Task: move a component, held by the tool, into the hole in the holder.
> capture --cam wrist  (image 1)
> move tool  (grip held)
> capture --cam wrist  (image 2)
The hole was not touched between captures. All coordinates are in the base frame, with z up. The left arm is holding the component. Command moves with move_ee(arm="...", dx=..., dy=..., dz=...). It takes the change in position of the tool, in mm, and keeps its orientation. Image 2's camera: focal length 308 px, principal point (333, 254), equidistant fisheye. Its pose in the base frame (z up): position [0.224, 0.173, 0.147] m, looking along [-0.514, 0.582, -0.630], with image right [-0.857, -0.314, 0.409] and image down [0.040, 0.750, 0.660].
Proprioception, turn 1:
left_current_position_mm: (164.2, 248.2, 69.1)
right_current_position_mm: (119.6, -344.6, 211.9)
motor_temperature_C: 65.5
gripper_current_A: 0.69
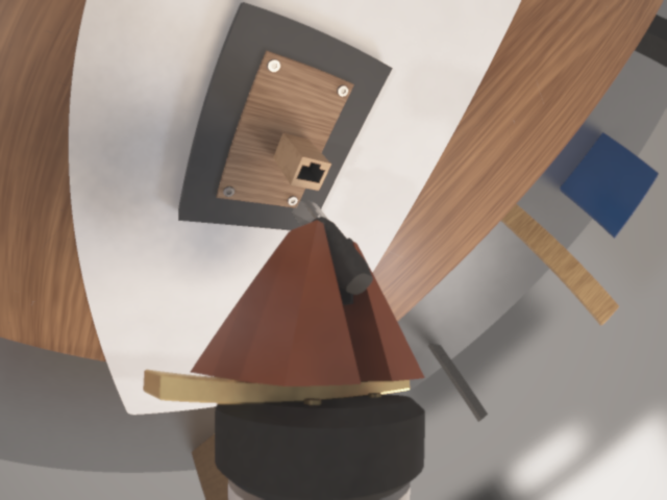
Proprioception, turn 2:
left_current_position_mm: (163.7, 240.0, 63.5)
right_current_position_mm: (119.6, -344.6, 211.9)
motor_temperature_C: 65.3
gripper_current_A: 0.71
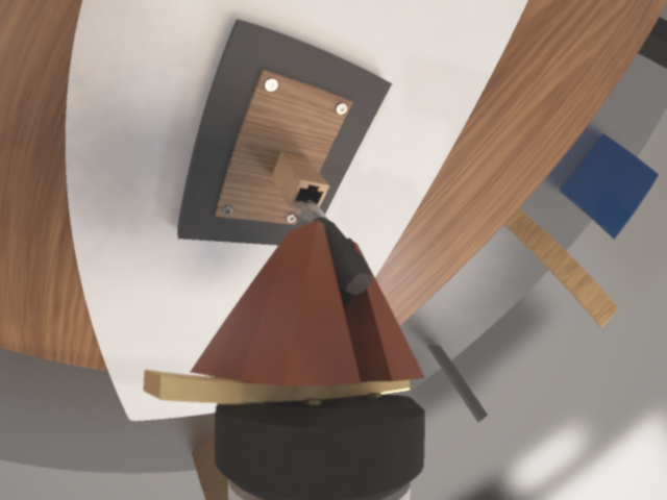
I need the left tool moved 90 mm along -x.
move_ee(arm="left", dx=-90.0, dy=0.0, dz=0.0)
